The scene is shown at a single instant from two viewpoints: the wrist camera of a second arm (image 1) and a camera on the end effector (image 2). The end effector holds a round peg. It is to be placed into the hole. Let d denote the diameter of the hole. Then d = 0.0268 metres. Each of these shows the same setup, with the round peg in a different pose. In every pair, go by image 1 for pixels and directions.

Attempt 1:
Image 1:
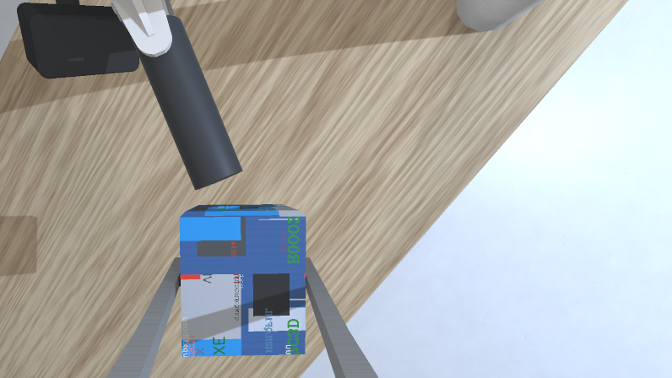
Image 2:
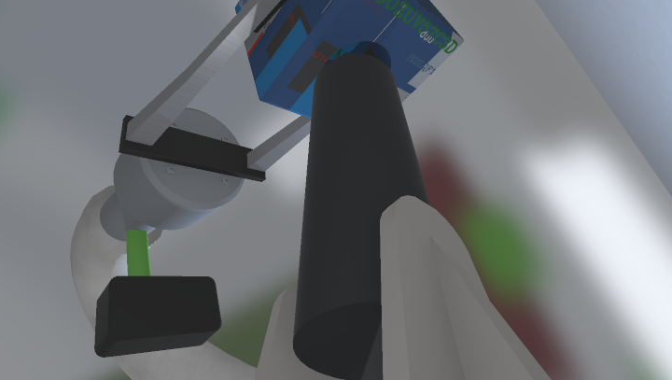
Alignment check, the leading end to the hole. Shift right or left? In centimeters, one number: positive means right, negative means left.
0.75
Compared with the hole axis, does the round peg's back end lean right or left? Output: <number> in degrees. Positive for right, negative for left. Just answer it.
-22
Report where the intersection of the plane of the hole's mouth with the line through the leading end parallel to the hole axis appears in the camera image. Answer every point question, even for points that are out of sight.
x=219, y=207
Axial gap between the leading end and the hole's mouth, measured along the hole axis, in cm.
1.40 cm

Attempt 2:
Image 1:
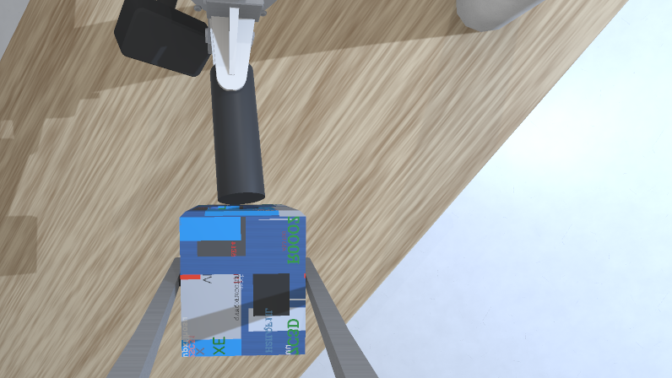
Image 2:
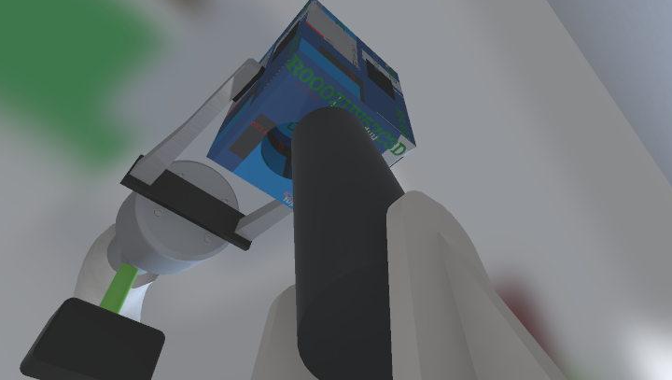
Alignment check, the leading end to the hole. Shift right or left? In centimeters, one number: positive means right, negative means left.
-0.42
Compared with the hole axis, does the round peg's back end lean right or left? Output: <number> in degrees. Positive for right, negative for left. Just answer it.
-4
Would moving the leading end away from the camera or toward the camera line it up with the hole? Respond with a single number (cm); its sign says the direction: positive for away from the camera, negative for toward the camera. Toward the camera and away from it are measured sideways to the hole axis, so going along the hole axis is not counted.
-1.35
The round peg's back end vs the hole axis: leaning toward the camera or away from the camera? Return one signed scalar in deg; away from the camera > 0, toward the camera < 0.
16
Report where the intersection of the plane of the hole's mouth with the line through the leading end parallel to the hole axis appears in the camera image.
x=241, y=205
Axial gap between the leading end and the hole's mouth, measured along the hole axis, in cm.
0.40 cm

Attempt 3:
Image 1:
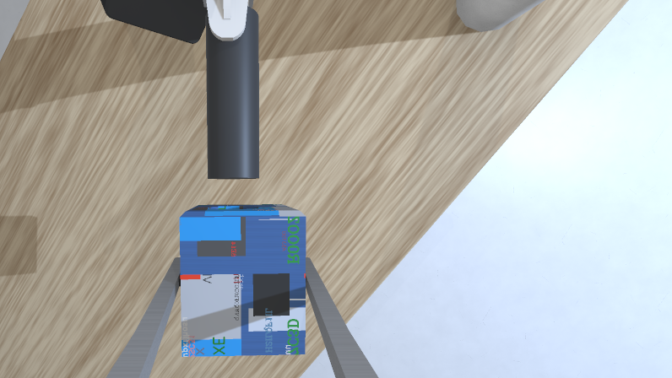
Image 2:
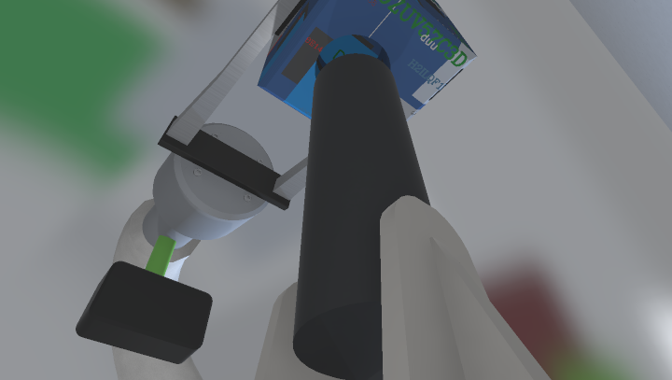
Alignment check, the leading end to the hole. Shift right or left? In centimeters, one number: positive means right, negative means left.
0.00
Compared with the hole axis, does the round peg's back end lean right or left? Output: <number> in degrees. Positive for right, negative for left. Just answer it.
0
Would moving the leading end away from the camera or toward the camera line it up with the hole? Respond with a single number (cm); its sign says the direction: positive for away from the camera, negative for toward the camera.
0.00
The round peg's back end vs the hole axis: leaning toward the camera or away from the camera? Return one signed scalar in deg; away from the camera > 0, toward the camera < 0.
0
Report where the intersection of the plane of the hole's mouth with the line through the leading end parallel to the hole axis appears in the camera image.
x=233, y=207
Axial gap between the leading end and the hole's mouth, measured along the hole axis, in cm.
1.50 cm

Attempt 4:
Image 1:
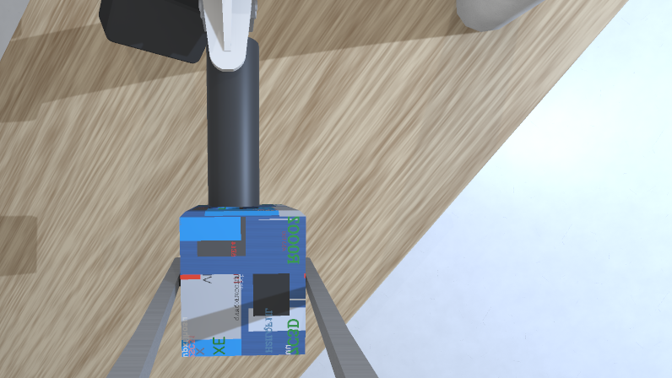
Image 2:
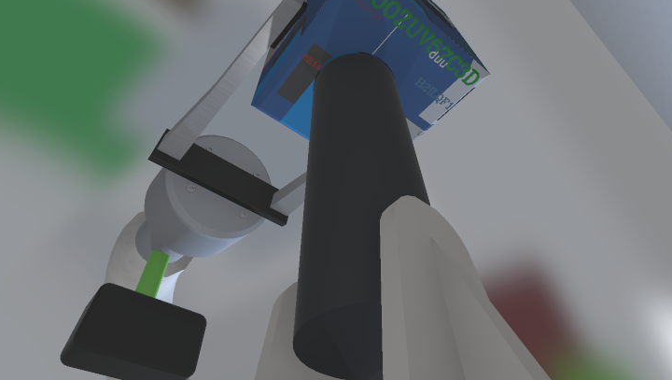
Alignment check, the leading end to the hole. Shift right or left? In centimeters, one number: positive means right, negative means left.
0.00
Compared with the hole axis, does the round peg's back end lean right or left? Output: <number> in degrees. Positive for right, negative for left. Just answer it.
0
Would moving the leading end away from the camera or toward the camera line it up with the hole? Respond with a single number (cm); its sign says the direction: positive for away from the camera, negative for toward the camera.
0.00
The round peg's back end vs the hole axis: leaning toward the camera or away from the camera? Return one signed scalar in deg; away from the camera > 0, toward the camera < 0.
0
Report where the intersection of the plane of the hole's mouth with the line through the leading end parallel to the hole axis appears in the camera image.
x=233, y=207
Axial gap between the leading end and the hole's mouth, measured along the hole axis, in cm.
0.11 cm

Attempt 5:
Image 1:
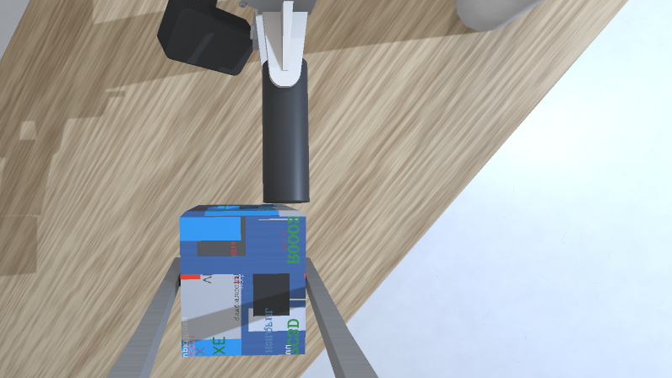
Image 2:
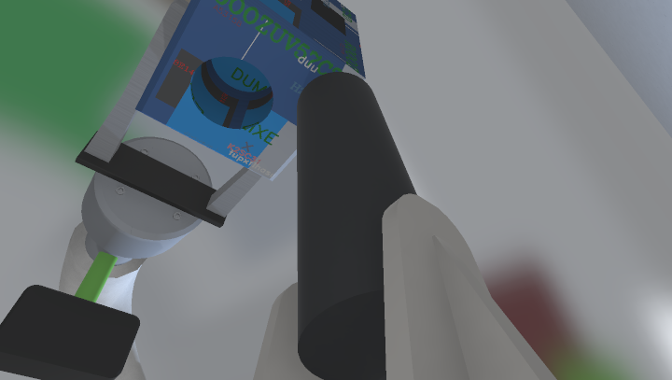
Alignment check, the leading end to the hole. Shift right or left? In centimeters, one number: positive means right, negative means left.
-2.83
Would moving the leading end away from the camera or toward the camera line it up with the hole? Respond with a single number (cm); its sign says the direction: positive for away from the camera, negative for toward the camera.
-1.97
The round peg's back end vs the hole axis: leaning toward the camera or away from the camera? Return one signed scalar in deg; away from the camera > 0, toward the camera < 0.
7
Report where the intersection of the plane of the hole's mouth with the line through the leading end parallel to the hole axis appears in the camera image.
x=286, y=205
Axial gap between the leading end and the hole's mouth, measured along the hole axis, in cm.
0.17 cm
